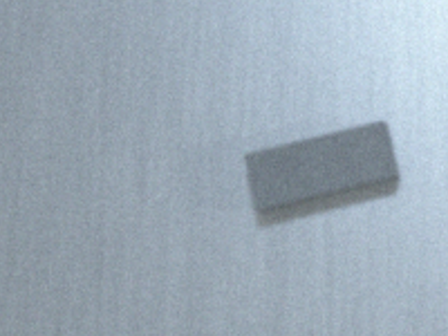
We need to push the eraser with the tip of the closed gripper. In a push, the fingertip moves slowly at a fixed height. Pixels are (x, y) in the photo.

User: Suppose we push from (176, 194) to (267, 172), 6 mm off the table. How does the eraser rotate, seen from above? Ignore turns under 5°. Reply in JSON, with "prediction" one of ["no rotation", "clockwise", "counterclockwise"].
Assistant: {"prediction": "no rotation"}
